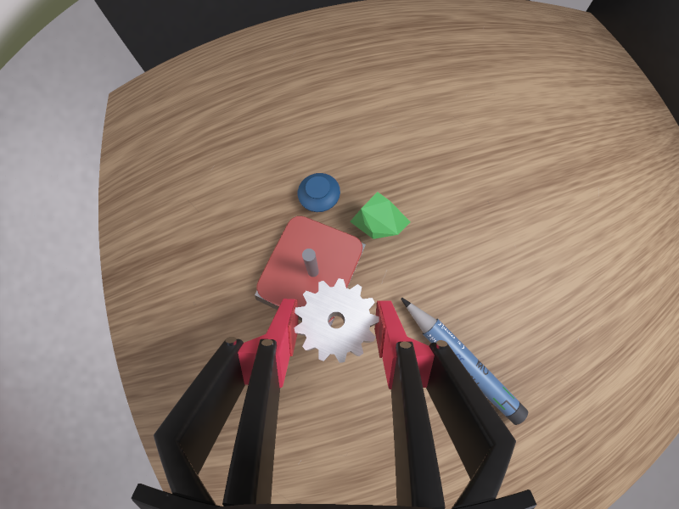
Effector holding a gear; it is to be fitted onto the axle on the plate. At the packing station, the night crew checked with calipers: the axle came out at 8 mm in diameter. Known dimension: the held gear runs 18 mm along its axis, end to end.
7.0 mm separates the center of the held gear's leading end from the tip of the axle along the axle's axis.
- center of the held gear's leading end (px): (336, 323)
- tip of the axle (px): (308, 254)
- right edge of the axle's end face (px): (315, 254)
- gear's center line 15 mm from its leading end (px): (336, 320)
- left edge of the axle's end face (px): (302, 254)
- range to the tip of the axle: 18.0 cm
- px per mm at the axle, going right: 1.7
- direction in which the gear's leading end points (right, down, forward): [-0.01, 0.32, 0.95]
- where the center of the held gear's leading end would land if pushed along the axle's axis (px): (336, 324)
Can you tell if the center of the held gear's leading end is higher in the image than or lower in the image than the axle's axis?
lower
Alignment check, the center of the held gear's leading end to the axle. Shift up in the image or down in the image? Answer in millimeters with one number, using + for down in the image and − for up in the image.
-41
